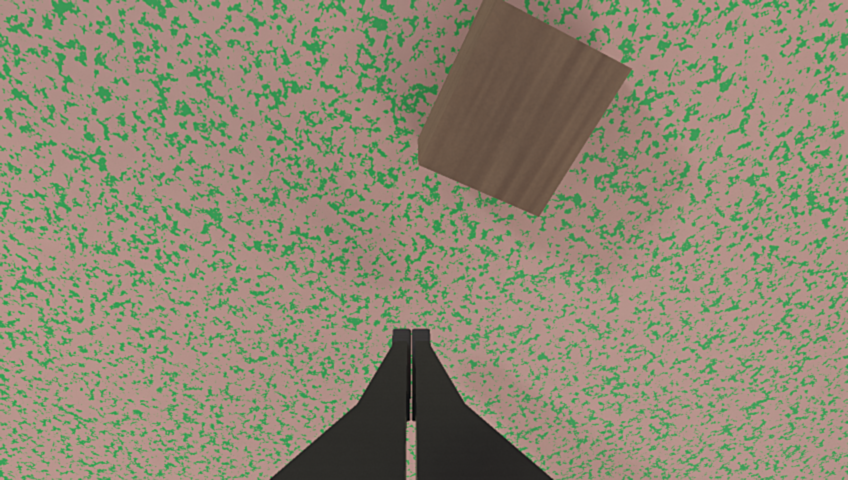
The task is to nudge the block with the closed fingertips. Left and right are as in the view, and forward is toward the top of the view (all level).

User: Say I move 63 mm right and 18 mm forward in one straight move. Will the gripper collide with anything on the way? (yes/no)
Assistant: no

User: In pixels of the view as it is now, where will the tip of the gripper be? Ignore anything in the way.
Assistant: (649, 286)

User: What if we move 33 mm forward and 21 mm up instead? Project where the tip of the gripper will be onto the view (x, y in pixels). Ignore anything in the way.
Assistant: (409, 285)
